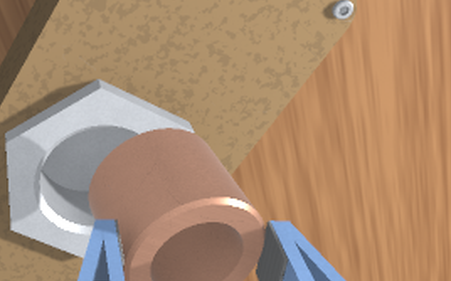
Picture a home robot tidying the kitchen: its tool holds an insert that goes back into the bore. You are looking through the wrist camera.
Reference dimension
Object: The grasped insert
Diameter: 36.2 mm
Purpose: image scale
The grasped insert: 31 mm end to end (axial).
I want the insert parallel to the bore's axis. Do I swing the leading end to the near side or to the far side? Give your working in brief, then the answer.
If it were straight, the insert would be seen about 36° from end-on
It's seen about 43° from end-on
Its back end leans 43 - 36 = 7° to the far side, so its leading end points to the near side
Final answer: Far side

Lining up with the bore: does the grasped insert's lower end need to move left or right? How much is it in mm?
Left, 14.6 mm

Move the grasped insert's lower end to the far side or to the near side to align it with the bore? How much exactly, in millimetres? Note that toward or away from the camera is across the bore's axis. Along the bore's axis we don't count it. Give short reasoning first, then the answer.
Leading end at (152, 184), bore at (99, 182)
Gap along the axis ≈ 24.1 mm
Pushed straight in, it lands at (137, 140)
Its miss has a component of 30.0 px to the near side
Scale that way ≈ 2.75 px/mm
Offset = 30.0 / 2.75 = 10.9 mm
Final answer: Far side, 10.9 mm

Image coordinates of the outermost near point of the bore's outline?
(83, 134)

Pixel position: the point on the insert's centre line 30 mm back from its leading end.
(195, 257)

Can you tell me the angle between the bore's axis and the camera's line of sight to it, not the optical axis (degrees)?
34°

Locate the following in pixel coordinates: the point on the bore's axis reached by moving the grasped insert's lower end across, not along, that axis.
(110, 229)
